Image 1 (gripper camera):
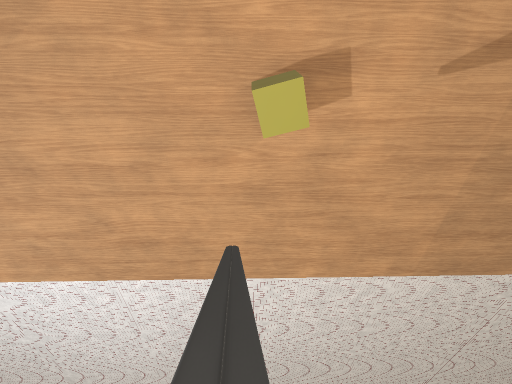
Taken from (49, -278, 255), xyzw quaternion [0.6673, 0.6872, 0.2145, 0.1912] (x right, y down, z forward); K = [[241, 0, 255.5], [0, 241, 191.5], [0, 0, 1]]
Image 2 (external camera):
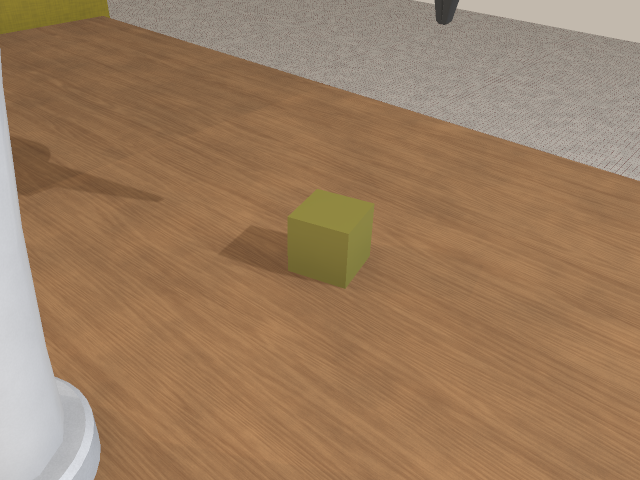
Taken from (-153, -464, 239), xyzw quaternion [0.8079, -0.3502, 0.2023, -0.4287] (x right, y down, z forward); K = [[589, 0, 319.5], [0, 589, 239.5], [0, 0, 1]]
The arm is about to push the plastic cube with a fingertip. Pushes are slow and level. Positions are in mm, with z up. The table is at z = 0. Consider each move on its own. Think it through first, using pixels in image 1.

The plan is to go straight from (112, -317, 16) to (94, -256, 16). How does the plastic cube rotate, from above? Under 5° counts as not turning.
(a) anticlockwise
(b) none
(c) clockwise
Center of mass: (279, 103)
Path: (207, 109) to (271, 91)
Looking along the push, its line passes 11 mm left of the center of mass.
Pushing on the left turns it clockwise.
Answer: c

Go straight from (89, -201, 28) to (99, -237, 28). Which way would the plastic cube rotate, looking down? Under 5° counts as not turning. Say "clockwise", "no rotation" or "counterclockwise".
Center of mass: (279, 103)
Path: (335, 90) to (292, 101)
The line of the push goes through the center of mass.
That leaves almost no lever to turn it.
Answer: no rotation
